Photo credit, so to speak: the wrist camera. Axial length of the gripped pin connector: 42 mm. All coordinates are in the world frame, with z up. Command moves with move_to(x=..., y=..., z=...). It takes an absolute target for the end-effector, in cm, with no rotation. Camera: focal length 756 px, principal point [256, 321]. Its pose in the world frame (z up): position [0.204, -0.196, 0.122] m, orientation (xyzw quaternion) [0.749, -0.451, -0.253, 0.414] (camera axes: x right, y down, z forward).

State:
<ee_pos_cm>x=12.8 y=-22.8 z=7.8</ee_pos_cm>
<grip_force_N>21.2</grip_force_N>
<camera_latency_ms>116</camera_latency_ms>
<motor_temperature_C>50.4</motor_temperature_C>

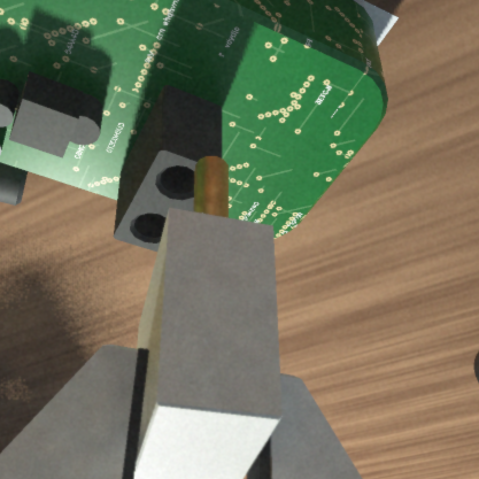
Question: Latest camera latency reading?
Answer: 116 ms
